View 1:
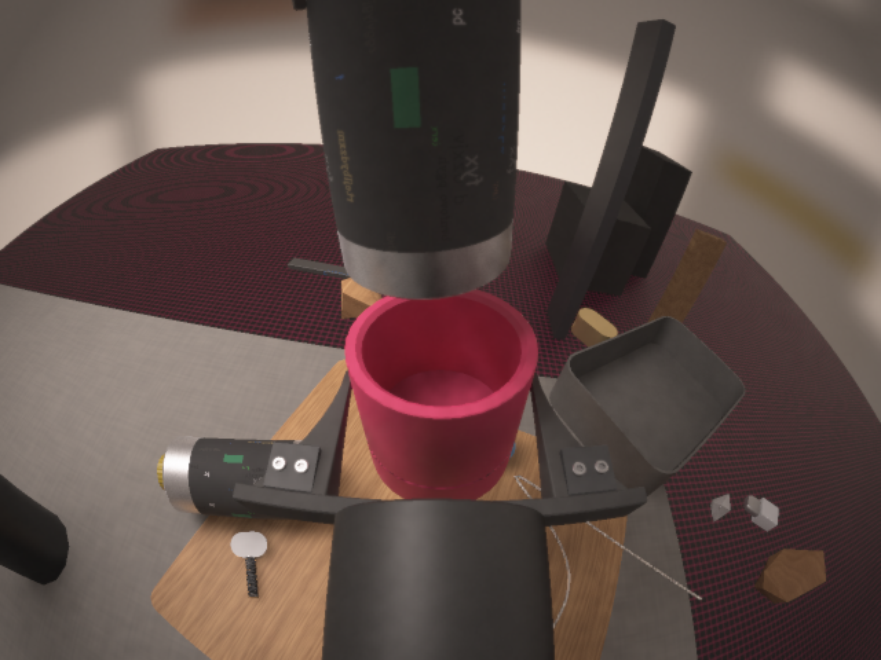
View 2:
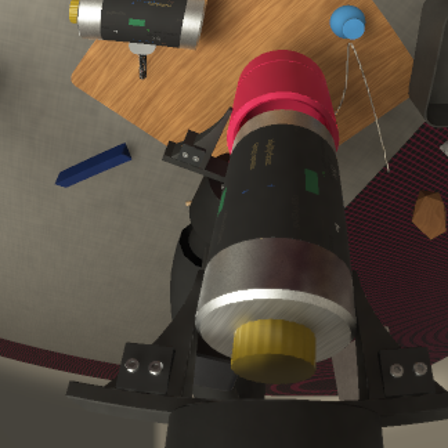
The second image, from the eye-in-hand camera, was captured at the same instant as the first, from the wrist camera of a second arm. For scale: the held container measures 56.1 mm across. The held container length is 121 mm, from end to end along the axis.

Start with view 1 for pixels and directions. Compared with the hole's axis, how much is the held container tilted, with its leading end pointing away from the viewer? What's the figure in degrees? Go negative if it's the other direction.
0.2

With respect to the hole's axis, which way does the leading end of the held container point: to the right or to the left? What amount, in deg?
Right, 2.1°

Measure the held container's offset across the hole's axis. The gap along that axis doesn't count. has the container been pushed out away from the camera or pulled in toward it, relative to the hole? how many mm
pushed out away from the camera, 11.2 mm

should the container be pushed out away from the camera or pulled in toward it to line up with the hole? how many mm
pulled in toward the camera, 11.2 mm
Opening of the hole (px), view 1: (441, 338)
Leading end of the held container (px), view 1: (427, 254)
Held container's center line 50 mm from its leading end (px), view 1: (418, 105)
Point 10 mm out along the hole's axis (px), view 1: (441, 316)
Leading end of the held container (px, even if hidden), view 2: (284, 152)
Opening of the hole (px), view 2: (283, 142)
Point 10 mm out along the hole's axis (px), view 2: (283, 151)
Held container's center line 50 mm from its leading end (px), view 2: (281, 217)
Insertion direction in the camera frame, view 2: [0.03, -0.71, 0.70]
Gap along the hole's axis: 28.2 mm
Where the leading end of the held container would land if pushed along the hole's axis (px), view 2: (283, 126)
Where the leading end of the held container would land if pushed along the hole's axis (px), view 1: (428, 318)
